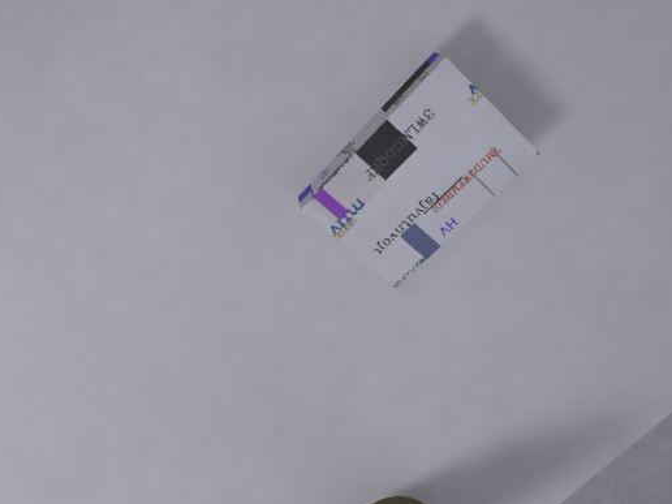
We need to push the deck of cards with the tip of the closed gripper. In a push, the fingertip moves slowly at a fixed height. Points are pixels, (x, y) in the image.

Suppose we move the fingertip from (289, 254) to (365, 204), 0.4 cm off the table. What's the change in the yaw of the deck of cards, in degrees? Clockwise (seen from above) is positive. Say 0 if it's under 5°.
0
